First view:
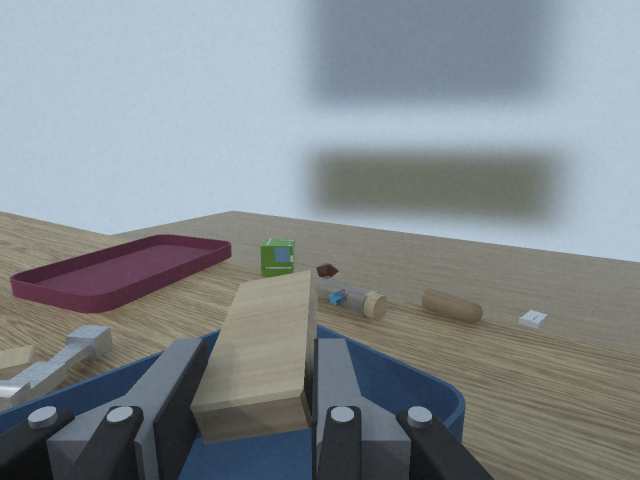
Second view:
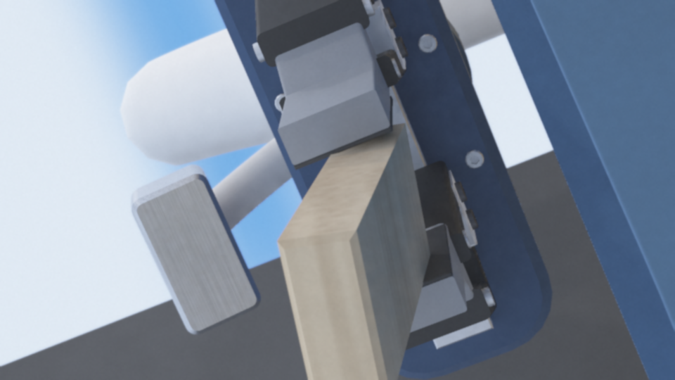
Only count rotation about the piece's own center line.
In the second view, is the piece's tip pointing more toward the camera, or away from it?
Toward

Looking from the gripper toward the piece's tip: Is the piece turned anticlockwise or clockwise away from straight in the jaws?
Anticlockwise

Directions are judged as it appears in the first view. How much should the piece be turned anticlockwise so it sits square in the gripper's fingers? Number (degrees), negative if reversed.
-12

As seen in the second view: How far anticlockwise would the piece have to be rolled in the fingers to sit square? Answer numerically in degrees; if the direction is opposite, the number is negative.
12
